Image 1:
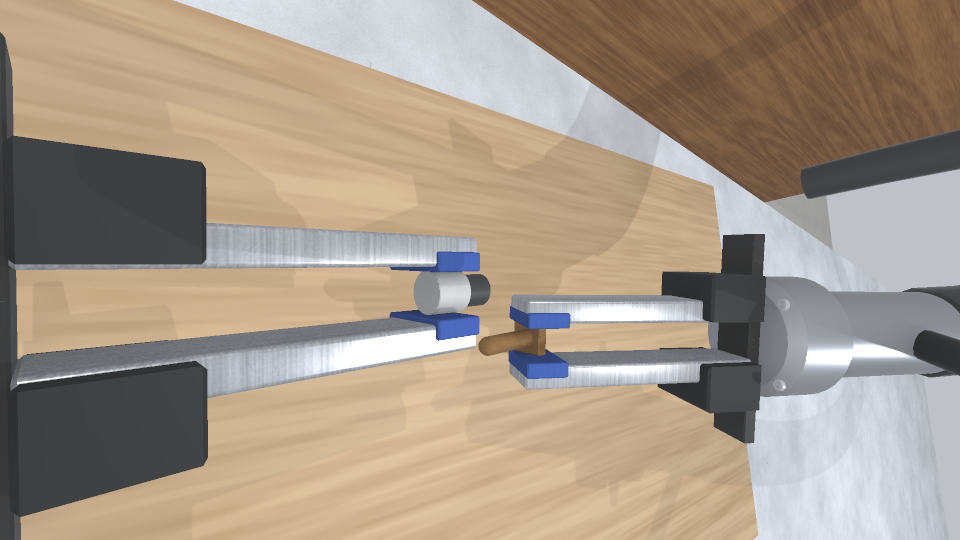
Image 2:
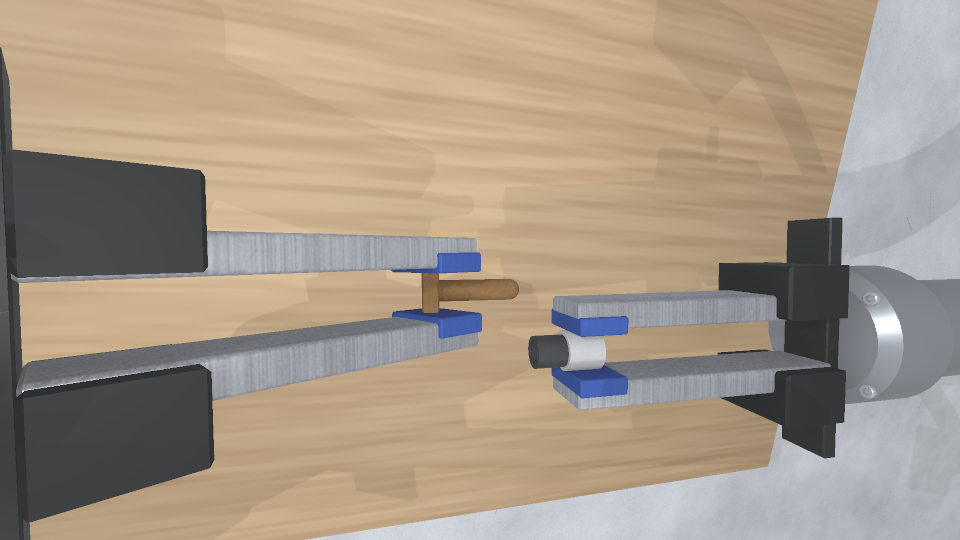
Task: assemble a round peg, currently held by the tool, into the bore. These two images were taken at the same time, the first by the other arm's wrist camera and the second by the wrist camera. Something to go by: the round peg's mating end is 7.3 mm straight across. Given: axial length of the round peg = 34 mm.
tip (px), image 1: (481, 347)
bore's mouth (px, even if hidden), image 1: (479, 289)
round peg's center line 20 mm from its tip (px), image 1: (514, 340)
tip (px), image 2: (518, 288)
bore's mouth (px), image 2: (533, 352)
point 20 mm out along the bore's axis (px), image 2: (477, 355)
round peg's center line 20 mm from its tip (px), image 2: (462, 290)
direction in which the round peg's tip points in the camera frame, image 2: [0.99, -0.02, 0.14]
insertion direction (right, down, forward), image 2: [0.98, -0.02, 0.21]
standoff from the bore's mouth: 4.3 mm
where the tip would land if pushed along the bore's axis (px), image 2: (530, 288)
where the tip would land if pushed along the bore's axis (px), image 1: (473, 349)
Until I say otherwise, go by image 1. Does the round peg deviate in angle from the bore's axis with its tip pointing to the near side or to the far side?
near side
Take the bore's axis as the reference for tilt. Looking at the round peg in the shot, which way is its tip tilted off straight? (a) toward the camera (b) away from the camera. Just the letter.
a
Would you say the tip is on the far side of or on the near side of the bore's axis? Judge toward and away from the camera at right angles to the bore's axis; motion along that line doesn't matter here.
far side
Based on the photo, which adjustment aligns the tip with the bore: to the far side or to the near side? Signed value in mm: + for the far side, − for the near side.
-7.1
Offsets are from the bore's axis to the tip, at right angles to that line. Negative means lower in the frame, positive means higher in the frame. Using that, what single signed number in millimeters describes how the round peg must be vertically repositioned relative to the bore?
+21.1 mm
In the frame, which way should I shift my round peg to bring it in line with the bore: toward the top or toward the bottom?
top
